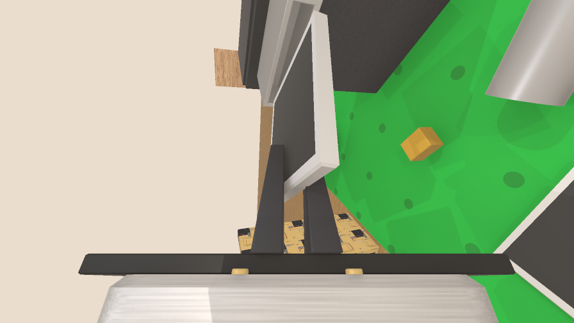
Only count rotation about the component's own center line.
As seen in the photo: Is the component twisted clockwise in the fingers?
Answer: Yes
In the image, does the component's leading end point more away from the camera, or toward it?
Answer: Away
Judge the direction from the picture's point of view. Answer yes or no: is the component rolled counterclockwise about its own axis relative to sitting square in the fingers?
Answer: No
